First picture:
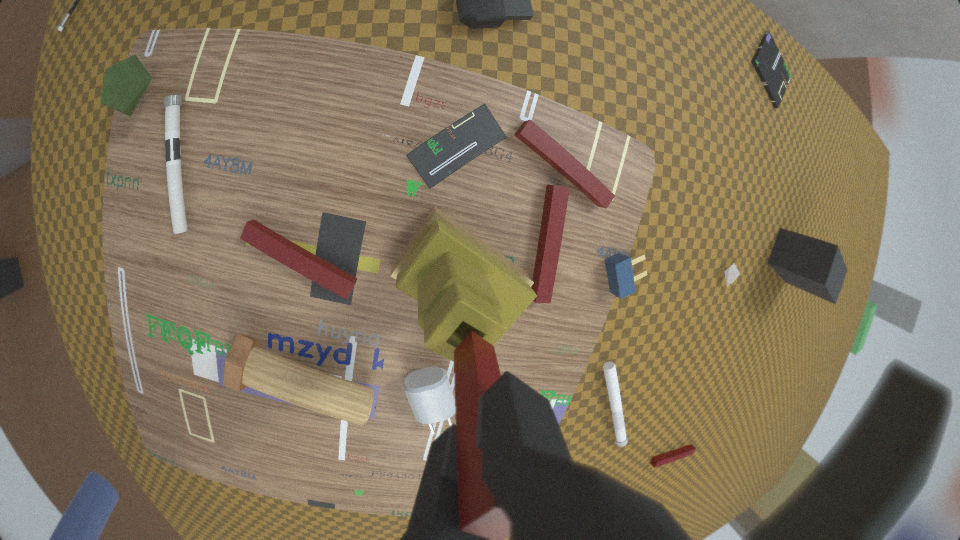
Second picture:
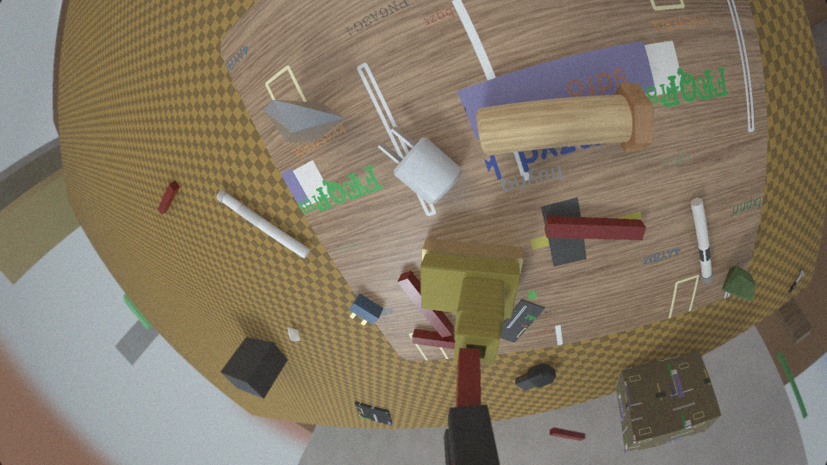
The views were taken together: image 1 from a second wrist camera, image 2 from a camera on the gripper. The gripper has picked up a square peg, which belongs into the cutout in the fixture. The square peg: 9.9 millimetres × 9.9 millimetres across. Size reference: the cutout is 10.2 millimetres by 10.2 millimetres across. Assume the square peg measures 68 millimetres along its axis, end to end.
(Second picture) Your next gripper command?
Tilt the square peg's tail end 7° left, pivoting on its tip. Shift the square peg 3.4 mm right and 0.6 mm farther from the camera. Then slide it straight in.
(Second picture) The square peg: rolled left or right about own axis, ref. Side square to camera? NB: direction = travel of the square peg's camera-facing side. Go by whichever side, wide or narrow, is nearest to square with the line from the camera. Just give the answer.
Right
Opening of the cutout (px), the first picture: (465, 338)
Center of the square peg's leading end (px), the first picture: (473, 348)
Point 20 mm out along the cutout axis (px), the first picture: (474, 373)
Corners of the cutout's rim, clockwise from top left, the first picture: (462, 320), (486, 334), (468, 354), (445, 342)
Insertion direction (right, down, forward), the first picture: [-0.17, -0.36, 0.92]
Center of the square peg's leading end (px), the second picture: (468, 354)
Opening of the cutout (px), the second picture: (475, 351)
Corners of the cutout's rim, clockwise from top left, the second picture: (466, 343), (487, 346), (484, 358), (464, 356)
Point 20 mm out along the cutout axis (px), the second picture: (471, 383)
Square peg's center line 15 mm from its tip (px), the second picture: (468, 379)
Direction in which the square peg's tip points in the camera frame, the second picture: [0.13, -0.46, 0.88]
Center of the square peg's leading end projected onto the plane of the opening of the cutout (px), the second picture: (469, 350)
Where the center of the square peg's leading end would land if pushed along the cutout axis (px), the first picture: (472, 343)
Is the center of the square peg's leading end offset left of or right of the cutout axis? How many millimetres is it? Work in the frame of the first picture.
1.8 mm right
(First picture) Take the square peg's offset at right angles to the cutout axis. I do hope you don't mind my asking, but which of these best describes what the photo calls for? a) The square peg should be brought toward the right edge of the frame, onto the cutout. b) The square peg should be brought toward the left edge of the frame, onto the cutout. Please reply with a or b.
b
